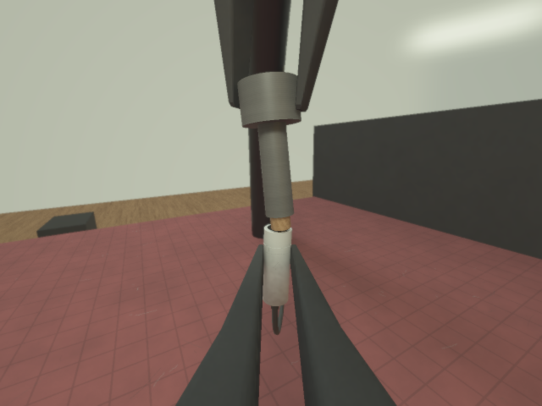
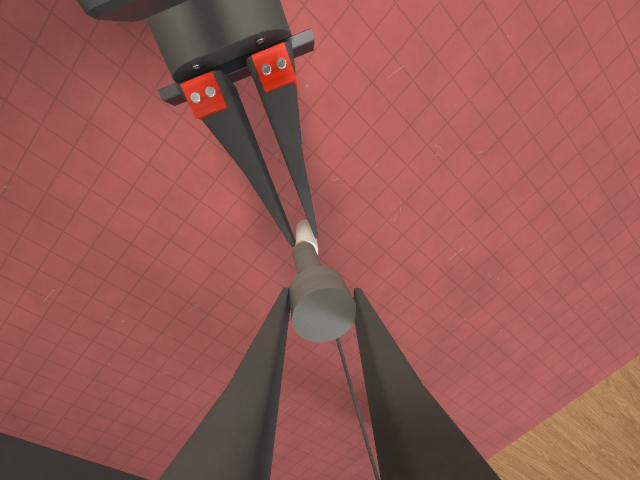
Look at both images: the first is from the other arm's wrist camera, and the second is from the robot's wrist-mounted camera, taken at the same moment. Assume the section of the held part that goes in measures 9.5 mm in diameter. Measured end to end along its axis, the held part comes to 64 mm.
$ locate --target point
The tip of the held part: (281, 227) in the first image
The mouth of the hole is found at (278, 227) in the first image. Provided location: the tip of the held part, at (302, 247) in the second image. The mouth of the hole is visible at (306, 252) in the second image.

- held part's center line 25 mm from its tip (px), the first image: (276, 175)
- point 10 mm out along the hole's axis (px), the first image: (278, 208)
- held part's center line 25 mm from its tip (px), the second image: (309, 267)
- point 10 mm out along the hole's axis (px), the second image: (307, 259)
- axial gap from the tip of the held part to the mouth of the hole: 1.6 mm
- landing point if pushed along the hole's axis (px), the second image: (302, 246)
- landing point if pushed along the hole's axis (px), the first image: (281, 231)

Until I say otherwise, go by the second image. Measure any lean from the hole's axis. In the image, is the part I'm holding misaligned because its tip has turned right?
No

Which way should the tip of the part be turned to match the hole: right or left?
Right

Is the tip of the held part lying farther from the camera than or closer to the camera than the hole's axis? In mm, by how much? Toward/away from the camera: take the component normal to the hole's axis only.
3.9 mm closer

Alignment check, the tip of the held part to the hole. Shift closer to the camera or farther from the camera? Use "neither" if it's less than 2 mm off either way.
farther

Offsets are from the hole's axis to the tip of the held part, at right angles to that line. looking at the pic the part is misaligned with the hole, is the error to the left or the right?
to the left

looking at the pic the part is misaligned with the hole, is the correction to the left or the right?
to the right

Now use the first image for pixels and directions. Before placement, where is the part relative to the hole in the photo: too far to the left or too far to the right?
It's too far to the right.

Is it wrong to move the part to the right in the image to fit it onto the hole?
Yes
